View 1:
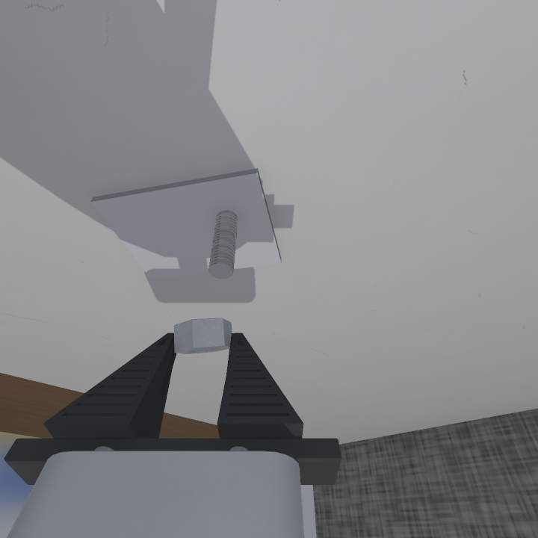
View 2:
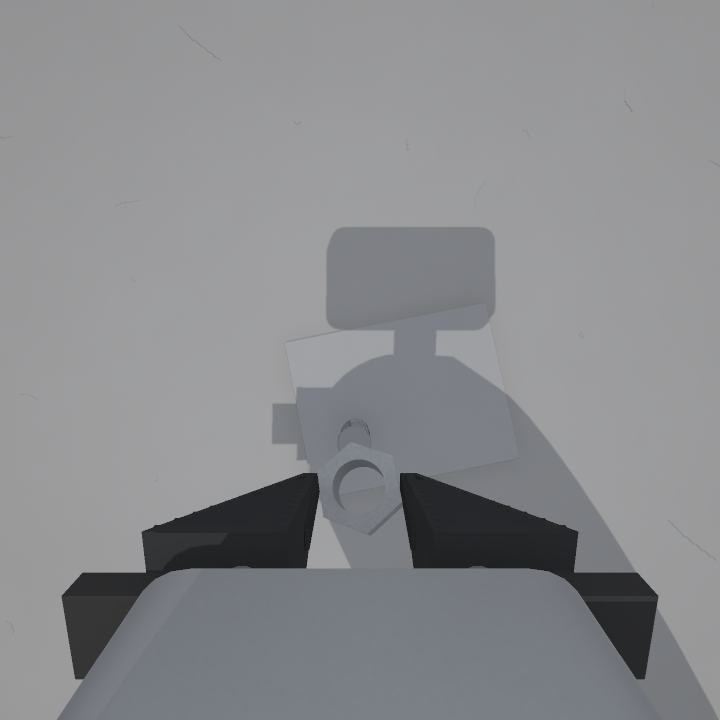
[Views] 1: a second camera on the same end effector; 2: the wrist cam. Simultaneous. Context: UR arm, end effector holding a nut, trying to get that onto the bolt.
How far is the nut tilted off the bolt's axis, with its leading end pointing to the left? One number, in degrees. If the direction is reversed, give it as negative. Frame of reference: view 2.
-7

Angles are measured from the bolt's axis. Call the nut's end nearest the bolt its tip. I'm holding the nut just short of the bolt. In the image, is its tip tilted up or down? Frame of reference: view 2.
Down

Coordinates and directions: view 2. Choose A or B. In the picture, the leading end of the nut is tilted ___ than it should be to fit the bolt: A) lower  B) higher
A

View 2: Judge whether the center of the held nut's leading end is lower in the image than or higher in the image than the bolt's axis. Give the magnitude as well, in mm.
Lower, 8.7 mm

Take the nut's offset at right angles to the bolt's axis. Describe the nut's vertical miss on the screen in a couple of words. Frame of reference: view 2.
Too far down
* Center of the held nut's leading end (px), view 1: (203, 323)
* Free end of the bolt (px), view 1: (220, 272)
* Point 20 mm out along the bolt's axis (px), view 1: (216, 308)
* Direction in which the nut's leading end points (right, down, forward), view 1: [-0.12, -0.94, 0.32]
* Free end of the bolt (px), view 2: (354, 443)
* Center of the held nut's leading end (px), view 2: (363, 491)
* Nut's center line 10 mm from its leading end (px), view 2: (358, 486)
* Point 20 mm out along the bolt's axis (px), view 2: (353, 451)
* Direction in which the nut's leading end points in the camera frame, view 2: [0.12, 0.40, 0.91]
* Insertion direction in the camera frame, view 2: [0.00, 0.06, 1.00]
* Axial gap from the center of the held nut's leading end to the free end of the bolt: 32.5 mm
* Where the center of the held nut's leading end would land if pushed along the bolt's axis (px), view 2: (362, 469)
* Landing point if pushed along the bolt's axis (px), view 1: (212, 260)
